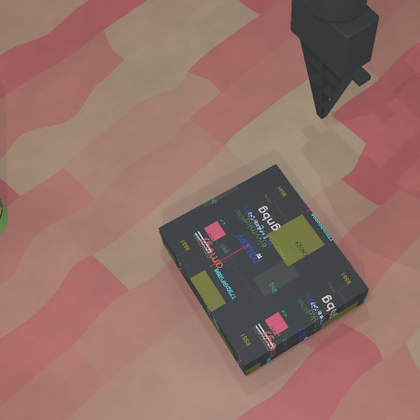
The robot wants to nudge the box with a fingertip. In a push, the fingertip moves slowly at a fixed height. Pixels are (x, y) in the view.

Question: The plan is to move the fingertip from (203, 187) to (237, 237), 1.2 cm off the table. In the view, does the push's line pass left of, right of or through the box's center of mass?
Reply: Through it

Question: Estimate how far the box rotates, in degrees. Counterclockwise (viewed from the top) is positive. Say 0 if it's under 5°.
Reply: 0
